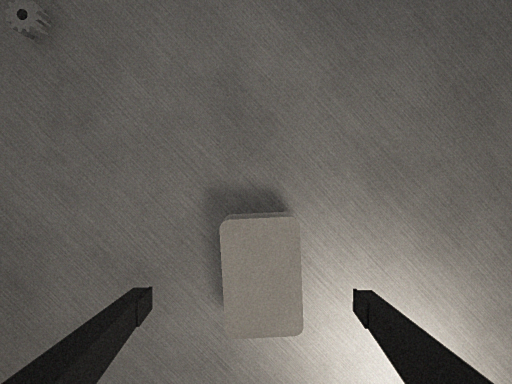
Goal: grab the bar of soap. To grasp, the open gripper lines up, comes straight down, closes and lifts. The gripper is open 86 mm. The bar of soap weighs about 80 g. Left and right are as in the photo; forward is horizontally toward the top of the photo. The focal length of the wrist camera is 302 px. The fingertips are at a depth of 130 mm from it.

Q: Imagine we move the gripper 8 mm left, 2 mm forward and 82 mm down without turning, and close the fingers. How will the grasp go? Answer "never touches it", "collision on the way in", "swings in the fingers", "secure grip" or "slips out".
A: secure grip
